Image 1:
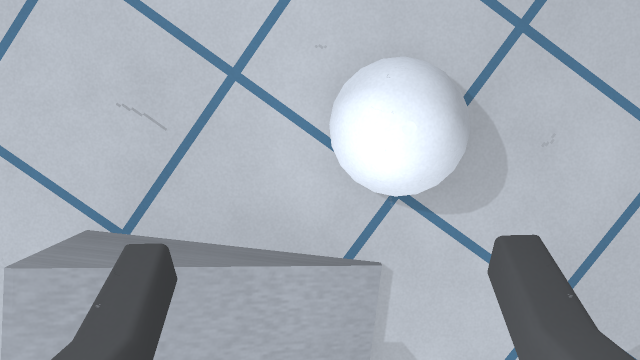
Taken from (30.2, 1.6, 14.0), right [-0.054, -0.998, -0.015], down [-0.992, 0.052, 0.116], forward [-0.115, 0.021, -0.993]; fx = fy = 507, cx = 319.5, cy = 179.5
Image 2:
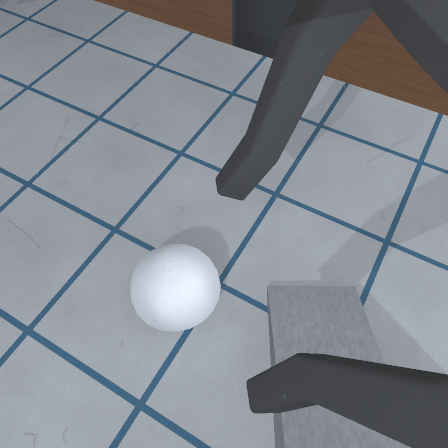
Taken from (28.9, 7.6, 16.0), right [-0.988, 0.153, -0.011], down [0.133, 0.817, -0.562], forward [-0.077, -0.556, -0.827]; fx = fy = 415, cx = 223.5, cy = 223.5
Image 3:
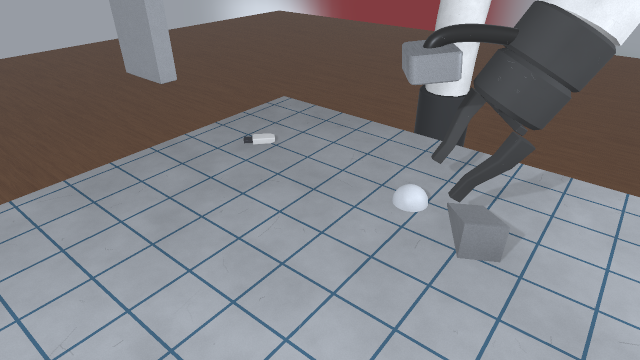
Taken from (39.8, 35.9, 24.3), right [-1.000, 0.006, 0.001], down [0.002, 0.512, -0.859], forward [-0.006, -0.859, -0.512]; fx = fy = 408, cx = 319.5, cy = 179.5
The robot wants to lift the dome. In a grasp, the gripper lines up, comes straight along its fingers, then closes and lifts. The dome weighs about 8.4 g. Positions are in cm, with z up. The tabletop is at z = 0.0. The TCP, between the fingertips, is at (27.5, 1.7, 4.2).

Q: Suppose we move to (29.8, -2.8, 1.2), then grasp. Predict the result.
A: A finger hits the dome on the way in.

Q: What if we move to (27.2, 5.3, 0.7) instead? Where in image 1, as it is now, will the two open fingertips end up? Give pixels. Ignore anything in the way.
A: (81, 242) and (314, 237)

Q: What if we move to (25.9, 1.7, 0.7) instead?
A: (217, 282) and (449, 277)

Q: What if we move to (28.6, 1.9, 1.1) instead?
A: (197, 188) and (443, 182)

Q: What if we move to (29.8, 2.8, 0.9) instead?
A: (162, 141) and (407, 134)

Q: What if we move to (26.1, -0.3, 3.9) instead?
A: (282, 320) and (589, 314)
